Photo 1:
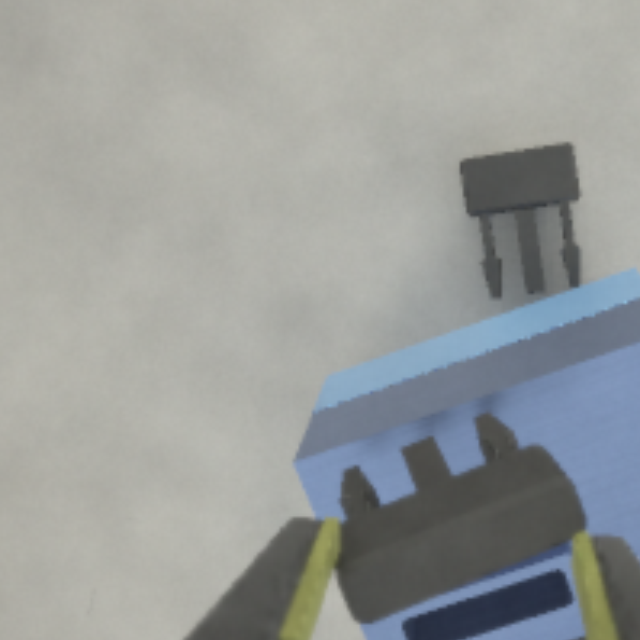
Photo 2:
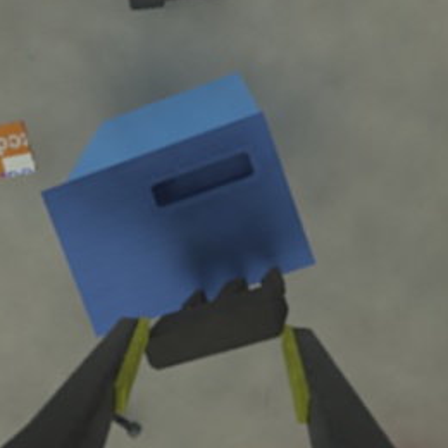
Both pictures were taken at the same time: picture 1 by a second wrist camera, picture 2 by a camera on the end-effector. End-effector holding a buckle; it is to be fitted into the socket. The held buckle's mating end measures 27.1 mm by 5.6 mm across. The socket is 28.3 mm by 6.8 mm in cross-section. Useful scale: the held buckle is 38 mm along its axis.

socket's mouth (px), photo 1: (487, 612)
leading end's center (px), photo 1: (422, 457)
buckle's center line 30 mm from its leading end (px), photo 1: (453, 528)
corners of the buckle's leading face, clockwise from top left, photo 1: (341, 471), (489, 411), (501, 443), (354, 503)
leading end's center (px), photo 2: (239, 288)
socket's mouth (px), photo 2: (202, 180)
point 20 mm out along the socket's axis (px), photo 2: (197, 186)
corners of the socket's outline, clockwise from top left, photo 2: (149, 185), (247, 150), (255, 174), (157, 209)
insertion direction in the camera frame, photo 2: [0.05, -0.12, 0.99]
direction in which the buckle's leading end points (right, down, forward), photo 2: [0.21, -0.15, 0.96]
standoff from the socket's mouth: 5.3 mm
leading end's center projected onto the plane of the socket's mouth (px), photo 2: (239, 283)
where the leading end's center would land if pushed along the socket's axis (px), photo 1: (423, 445)

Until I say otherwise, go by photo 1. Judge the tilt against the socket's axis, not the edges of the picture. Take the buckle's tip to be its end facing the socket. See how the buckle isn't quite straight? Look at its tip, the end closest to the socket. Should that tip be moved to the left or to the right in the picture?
Right

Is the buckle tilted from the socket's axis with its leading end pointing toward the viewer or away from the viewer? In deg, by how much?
away, 2 degrees

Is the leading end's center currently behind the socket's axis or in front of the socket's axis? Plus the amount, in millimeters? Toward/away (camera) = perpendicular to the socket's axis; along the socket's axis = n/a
in front, 28.5 mm

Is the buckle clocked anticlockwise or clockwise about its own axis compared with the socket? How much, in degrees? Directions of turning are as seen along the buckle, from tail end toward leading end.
0 degrees

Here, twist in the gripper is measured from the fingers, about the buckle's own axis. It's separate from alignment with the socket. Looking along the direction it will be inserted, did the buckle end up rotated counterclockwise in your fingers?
Yes

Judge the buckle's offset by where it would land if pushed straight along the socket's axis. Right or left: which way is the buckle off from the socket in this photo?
It's off to the left.

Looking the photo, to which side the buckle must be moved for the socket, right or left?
Right
